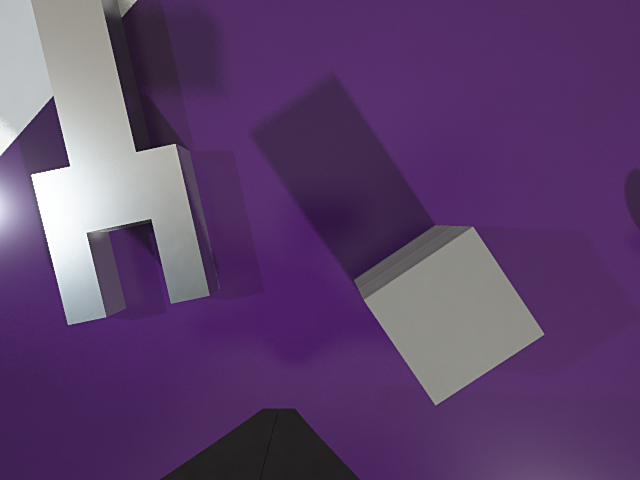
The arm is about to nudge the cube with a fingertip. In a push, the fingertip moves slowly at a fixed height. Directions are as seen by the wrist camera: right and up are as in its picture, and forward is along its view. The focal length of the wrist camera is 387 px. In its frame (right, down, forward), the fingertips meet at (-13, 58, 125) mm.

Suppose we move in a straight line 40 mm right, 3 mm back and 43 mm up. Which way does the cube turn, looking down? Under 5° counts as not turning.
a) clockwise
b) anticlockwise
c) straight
a

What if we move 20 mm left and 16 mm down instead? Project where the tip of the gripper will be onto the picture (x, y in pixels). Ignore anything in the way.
(217, 470)

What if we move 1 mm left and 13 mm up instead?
(276, 379)

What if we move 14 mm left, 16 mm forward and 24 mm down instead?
(246, 466)
